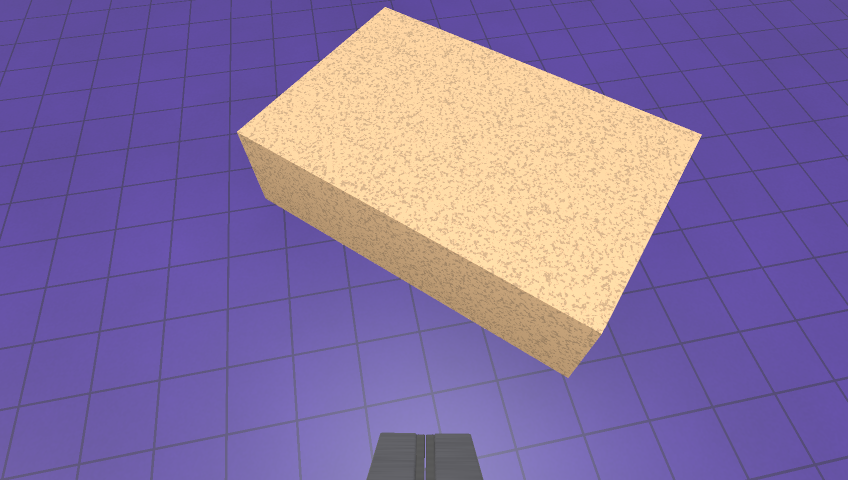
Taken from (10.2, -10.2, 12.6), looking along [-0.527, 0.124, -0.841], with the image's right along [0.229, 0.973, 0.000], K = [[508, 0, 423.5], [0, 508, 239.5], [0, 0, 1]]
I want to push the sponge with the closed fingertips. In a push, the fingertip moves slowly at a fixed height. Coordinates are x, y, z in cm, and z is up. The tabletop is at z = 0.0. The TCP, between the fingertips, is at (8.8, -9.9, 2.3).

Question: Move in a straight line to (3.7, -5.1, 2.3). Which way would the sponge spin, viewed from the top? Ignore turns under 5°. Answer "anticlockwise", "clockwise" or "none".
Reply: anticlockwise
